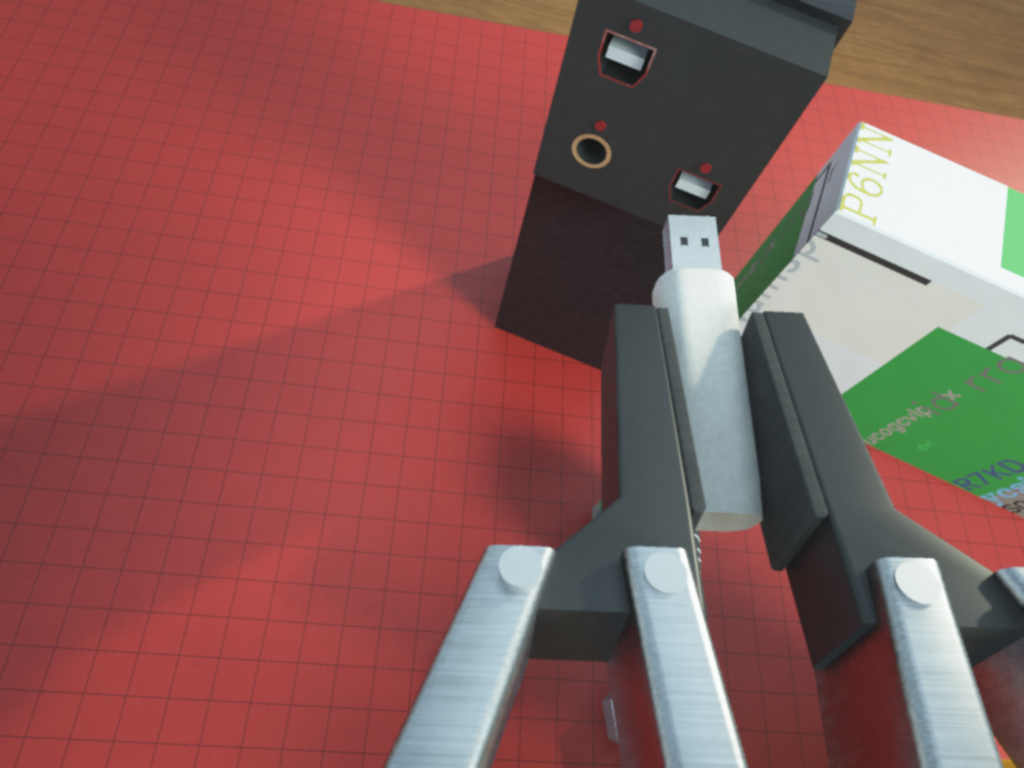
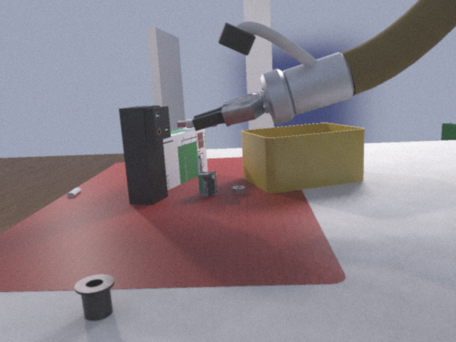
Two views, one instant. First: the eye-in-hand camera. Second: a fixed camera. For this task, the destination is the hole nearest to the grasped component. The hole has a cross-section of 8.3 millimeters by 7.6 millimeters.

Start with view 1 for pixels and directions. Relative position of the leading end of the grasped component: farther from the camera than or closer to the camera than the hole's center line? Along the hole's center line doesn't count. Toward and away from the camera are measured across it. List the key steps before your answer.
View 1: tip at [686, 228], hole at [691, 191]
View 2: tip at [177, 124], hole at [167, 129]
Let g be the gap along the axis, d the offset away from view 1's camera, and s the offset to the right in view 1
s ≈ 1.1 mm
In view 1 it looks 6.2 mm out along the axis: 0.68 g + 0.74 d = 6.2
In view 2 it looks -7.0 mm across the axis (down is positive): 0.96 d - 0.28 s = -7.0
Solving: g = 16.7 mm, d = -7.0 mm
Final answer: closer

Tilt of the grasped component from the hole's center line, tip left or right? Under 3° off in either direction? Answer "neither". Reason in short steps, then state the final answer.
Tip at [686, 228]
50 mm back along its center line: [713, 507]
If it were straight, that would be at [606, 480]
The difference has a component of 112.6 px right
At about 7.28 px/mm, that's 112.6 / 7.28 = 15.5 mm
Its back end leans asin(15.5 / 50) = 18° that way, so its tip points left
Final answer: left

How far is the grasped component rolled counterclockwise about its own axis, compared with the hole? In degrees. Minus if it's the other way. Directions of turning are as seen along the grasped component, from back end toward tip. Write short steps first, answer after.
Across its tip, its midline runs from [663, 227] to [708, 229]
Matched to the hole, that would run from [664, 225] to [707, 231]
So it's rolled about 7° counterclockwise
Final answer: +7

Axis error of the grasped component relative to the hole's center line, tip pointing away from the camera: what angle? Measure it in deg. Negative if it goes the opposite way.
-4
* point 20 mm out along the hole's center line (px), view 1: [667, 266]
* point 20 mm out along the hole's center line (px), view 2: [180, 129]
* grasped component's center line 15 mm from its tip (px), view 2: [188, 123]
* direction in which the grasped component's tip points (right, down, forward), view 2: [-1.00, 0.04, 0.05]
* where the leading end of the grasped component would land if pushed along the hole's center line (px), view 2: [166, 124]
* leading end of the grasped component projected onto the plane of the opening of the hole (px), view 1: [706, 165]

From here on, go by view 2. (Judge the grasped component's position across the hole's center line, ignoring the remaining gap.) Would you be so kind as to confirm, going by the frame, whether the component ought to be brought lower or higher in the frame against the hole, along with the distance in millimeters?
Lower, 7.0 mm

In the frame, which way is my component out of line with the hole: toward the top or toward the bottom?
top

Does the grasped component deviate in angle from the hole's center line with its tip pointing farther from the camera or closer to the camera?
closer
